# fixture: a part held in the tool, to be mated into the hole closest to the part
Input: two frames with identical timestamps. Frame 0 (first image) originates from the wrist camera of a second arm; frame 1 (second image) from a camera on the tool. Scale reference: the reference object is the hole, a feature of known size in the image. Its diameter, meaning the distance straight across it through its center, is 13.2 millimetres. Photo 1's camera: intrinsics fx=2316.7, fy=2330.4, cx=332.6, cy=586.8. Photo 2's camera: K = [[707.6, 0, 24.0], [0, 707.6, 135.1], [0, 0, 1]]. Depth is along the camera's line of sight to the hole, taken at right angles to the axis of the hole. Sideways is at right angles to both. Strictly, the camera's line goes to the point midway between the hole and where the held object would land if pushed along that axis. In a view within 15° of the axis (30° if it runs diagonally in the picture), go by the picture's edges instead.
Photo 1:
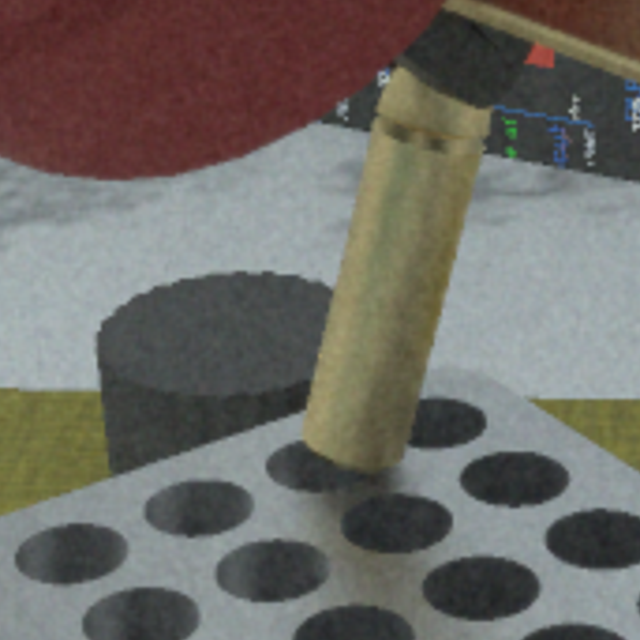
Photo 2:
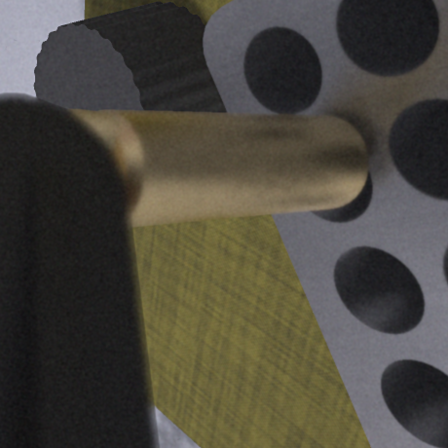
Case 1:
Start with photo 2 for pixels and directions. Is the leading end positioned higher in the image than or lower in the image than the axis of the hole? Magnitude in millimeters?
Higher, 2.0 mm
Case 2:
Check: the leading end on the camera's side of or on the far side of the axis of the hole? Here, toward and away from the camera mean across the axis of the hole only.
Camera's side
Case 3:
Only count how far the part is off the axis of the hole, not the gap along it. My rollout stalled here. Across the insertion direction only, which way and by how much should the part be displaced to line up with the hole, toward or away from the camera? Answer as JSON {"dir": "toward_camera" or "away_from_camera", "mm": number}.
{"dir": "away_from_camera", "mm": 3.5}
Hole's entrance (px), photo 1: (319, 464)
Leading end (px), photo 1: (350, 452)
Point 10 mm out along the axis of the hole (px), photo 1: (315, 391)
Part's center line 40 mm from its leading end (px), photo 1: (428, 135)
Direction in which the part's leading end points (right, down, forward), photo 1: [-0.22, 0.86, 0.46]
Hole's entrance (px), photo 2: (328, 179)
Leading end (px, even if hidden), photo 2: (330, 161)
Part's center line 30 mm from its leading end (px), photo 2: (172, 167)
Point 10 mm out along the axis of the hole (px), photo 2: (285, 201)
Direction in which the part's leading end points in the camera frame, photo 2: [0.84, 0.00, 0.54]
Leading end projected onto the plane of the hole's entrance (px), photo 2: (338, 157)
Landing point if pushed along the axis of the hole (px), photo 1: (351, 468)
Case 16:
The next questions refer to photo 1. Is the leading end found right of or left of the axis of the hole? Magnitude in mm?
Right, 3.8 mm
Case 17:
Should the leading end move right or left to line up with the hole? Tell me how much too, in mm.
Left, 3.8 mm
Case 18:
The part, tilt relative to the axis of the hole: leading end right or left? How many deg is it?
Left, 15°
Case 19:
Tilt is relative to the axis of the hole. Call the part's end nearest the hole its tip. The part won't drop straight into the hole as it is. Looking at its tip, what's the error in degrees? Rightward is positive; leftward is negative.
-15°
